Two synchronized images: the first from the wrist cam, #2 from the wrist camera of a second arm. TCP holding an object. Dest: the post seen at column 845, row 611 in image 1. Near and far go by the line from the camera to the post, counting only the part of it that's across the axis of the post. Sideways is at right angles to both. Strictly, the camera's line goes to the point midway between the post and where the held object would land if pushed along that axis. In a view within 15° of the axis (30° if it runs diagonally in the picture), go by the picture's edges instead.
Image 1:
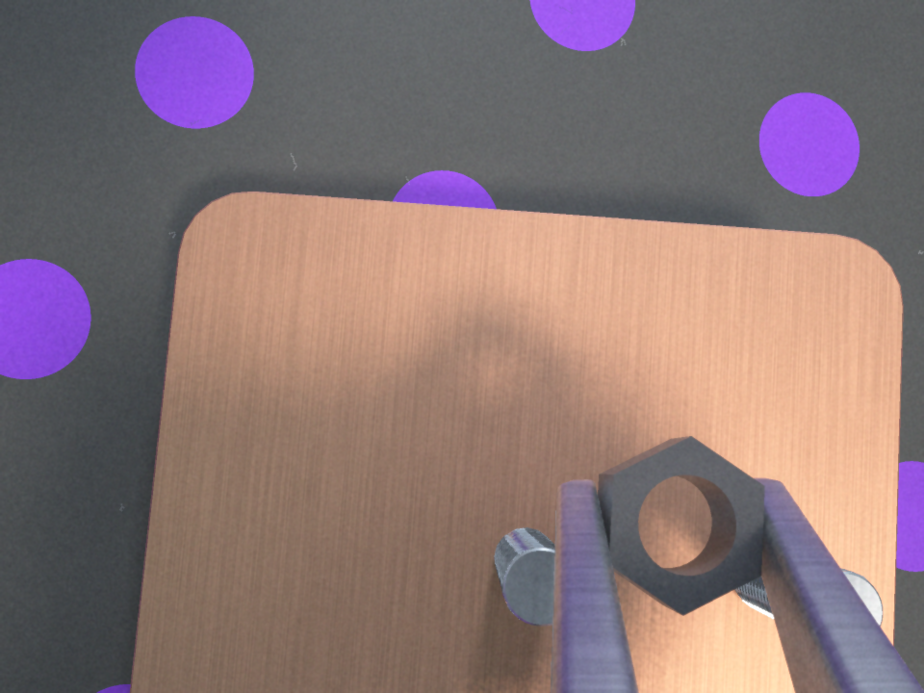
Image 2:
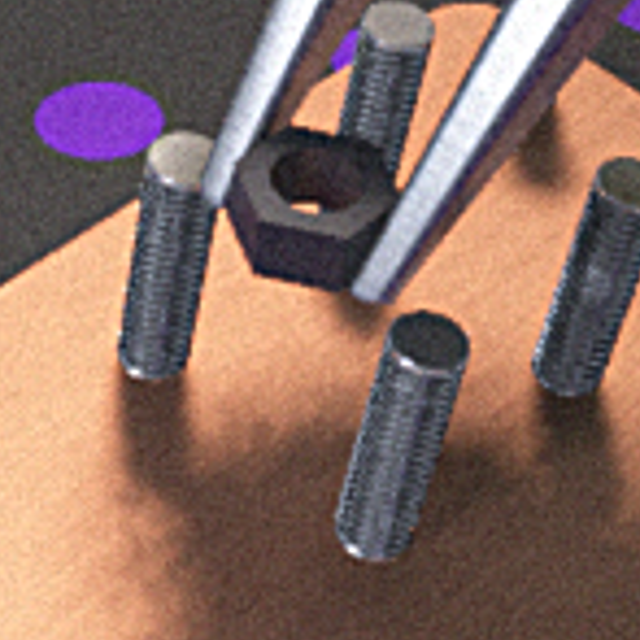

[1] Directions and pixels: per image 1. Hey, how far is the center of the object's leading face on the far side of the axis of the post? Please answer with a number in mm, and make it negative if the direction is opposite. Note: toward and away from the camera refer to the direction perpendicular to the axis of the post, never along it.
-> -27.2

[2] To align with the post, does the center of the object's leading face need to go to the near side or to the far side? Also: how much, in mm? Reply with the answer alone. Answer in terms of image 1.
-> far side, 27.2 mm

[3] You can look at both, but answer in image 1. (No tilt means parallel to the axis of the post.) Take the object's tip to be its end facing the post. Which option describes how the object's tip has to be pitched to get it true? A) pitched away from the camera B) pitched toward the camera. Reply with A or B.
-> A

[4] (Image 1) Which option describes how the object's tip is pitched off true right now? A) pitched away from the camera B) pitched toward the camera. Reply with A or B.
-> B

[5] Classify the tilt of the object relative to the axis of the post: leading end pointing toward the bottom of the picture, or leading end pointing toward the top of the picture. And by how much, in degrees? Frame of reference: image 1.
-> down, 2 degrees

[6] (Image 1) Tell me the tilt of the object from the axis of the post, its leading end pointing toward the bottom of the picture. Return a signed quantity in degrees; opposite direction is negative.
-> +2
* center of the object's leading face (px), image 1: [666, 520]
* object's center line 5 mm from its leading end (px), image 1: [678, 523]
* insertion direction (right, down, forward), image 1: [0.00, 0.11, 0.99]
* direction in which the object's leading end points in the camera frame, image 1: [-0.05, 0.13, 0.99]
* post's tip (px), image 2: [187, 158]
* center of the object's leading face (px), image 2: [309, 237]
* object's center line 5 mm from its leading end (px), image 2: [314, 203]
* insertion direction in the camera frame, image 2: [-0.12, 0.72, 0.68]
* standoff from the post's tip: 13.1 mm
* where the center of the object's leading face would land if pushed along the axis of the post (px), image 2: [290, 318]
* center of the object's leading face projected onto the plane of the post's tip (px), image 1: [645, 514]

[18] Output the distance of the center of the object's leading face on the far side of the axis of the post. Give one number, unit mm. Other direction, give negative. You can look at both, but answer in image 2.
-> -22.5

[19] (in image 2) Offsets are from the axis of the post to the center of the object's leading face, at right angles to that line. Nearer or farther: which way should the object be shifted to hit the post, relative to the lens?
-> Farther

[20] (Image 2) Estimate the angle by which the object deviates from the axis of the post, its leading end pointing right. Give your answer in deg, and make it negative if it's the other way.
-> +3

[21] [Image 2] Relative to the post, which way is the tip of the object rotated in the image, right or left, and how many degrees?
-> Right, 3 degrees
